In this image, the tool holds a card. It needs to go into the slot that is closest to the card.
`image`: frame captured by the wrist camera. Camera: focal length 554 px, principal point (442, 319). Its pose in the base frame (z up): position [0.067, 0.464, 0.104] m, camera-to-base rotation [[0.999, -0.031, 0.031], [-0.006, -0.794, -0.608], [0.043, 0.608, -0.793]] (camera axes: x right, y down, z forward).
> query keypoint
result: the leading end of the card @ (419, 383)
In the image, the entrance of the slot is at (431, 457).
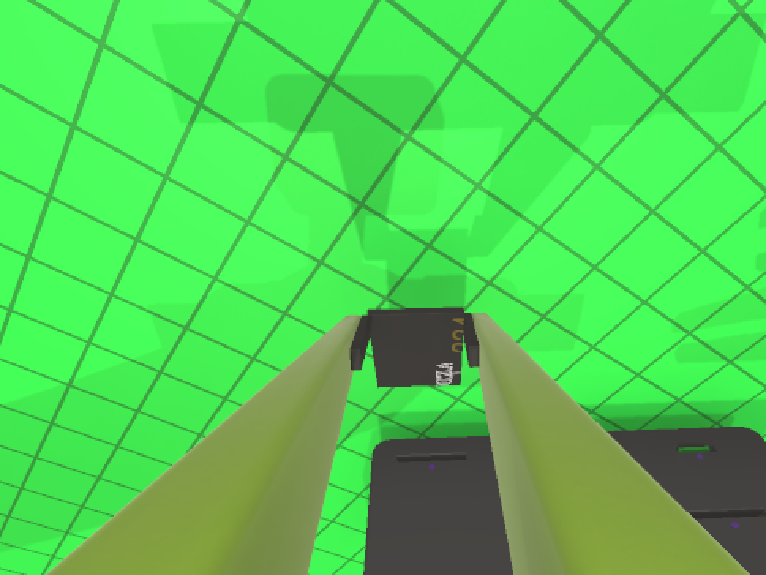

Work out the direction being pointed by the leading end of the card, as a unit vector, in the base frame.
[0.00, -0.98, -0.20]

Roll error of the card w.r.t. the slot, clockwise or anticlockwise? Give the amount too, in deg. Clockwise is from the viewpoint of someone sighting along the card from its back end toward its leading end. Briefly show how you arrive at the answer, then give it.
Across its leading end, its midline runs from (378, 384) to (460, 382)
Matched to the slot, that would run from (378, 385) to (460, 382)
So it's rolled about 1° clockwise
Answer: 1 degree clockwise

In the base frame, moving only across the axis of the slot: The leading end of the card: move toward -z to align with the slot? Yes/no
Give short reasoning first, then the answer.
Move to the right ≈ 3.1 mm, along [1.00, 0.00, -0.01]
Move away from the viewer ≈ 8.8 mm, along [-0.01, 0.00, -1.00]
z: 3.1 × -0.01 + 8.8 × -1.0 = -8.8 mm
Answer: Yes

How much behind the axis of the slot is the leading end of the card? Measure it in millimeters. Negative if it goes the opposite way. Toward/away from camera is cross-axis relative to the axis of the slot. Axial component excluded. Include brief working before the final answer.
Leading end at (419, 383), slot at (431, 457)
Gap along the axis ≈ 44.6 mm
Pushed straight in, it lands at (423, 478)
Its miss has a component of 20.8 px toward the viewer
Scale that way ≈ 2.37 px/mm
Offset = 20.8 / 2.37 = 8.8 mm
Answer: -8.8

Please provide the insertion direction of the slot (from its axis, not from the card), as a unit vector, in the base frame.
[0.00, -1.00, 0.00]

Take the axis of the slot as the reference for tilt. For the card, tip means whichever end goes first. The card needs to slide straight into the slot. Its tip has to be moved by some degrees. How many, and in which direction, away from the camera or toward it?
12 degrees, toward the camera.

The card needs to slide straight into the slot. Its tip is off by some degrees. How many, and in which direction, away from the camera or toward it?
12 degrees, away from the camera.

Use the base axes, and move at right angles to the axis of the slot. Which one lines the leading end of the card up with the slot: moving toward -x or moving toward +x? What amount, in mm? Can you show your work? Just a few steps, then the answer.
Move to the right ≈ 3.1 mm, along [1.00, 0.00, -0.01]
Move away from the viewer ≈ 8.8 mm, along [-0.01, 0.00, -1.00]
x: 3.1 × 1.0 + 8.8 × -0.01 = 3.0 mm
Answer: 3.0 mm +x
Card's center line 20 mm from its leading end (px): (417, 341)
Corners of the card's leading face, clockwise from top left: (378, 381), (460, 379), (460, 385), (377, 387)
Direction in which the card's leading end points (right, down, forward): [0.00, 0.65, 0.76]
